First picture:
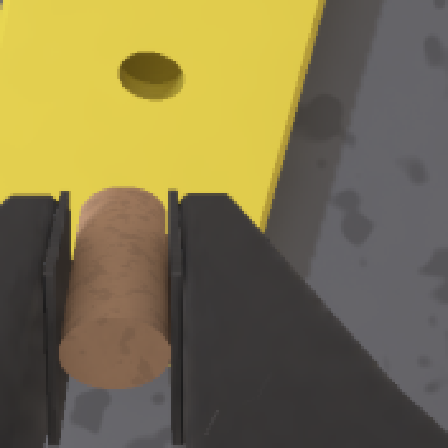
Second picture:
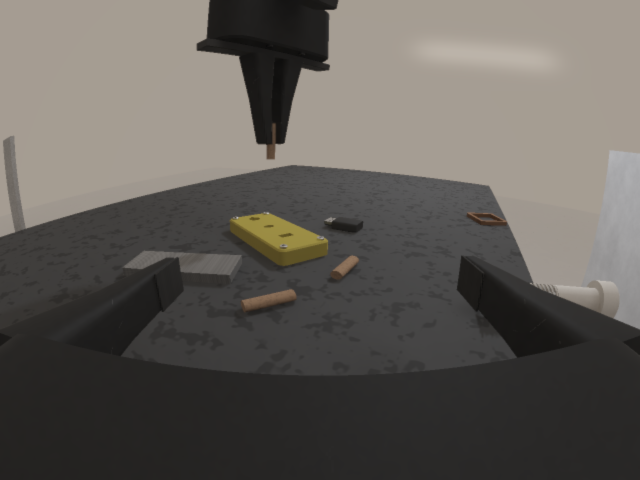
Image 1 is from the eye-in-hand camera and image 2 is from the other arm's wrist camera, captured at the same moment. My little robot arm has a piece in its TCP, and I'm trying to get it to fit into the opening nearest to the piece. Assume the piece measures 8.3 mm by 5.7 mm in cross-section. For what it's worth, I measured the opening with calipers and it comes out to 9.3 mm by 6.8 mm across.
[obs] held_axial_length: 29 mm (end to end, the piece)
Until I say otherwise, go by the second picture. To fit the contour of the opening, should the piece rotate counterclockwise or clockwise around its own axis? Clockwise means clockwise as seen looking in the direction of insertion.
clockwise
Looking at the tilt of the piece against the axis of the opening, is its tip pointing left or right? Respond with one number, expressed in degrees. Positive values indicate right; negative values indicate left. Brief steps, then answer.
Tip at (270, 159)
10 mm back along its center line: (270, 147)
If it were straight, that would be at (270, 147)
The difference has a component of 0.0 px left
At about 1.24 px/mm, that's 0.0 / 1.24 = 0.0 mm
Its tail end leans asin(0.0 / 10) = 0° that way
Answer: 0
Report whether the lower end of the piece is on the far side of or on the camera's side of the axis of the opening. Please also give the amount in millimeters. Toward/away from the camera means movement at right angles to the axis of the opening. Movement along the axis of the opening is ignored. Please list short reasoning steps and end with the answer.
The second picture: tip at (270, 159), opening at (268, 226)
The first picture: tip at (123, 215), opening at (151, 76)
Let g be the gap along the axis, d the offset away from the second picture's camera, and s the offset to the right in the second picture
s ≈ 2.2 mm
In the second picture it looks 54.1 mm out along the axis: 0.96 g + 0.29 d = 54.1
In the first picture it looks 13.2 mm out along the axis: 0.24 g + 0.74 d - 0.63 s = 13.2
Solving: g = 55.9 mm, d = 1.6 mm
Answer: 1.6 mm to the far side
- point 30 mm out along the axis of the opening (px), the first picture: (151, 139)
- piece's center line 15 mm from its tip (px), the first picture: (119, 277)
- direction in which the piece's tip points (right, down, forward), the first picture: [0.02, -0.25, 0.97]
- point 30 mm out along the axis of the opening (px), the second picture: (268, 191)
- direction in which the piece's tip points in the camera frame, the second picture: [-0.02, 0.95, 0.31]
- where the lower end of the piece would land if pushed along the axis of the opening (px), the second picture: (271, 225)
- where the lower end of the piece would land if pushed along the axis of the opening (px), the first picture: (132, 73)
